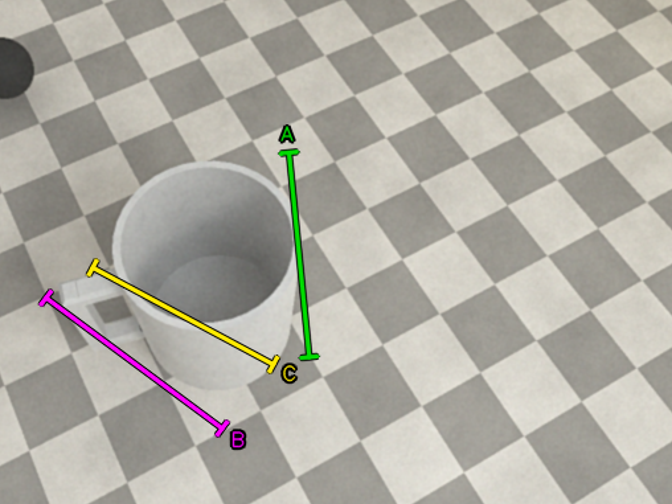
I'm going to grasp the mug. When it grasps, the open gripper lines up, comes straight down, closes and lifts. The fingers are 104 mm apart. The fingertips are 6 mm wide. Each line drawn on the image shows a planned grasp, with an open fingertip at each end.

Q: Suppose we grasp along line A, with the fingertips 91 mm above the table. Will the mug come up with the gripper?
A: No
